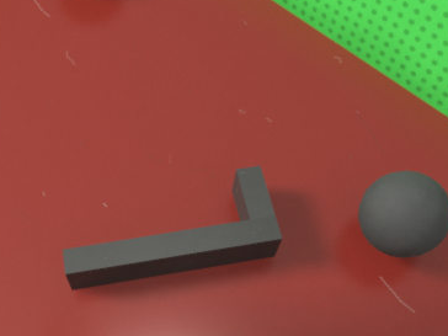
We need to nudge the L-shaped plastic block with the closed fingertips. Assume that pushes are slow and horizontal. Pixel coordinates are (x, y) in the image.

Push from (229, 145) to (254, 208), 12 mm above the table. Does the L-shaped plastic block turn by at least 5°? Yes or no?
Yes
